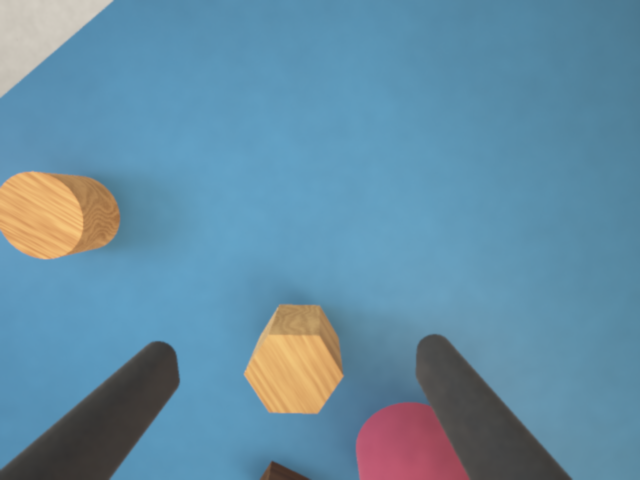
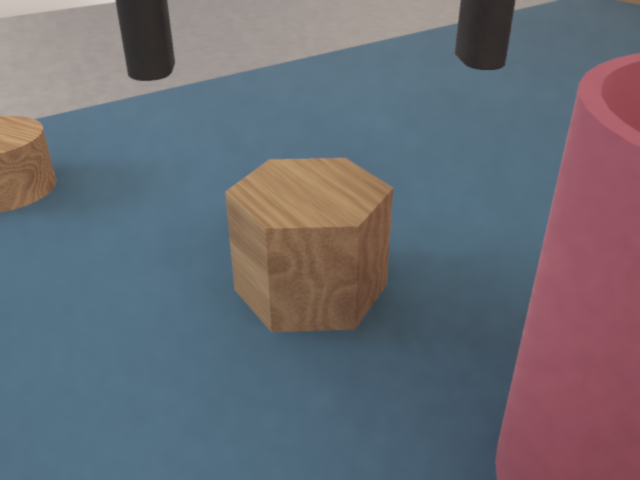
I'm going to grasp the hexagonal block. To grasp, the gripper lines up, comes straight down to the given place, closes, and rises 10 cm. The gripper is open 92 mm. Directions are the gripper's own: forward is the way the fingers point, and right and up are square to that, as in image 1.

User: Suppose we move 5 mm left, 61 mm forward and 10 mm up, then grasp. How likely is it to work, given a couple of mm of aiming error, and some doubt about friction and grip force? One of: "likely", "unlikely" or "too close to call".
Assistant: unlikely

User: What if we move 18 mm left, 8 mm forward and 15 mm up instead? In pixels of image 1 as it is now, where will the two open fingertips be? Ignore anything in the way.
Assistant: (142, 322) and (366, 317)

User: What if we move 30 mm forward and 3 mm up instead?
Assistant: (210, 321) and (393, 317)
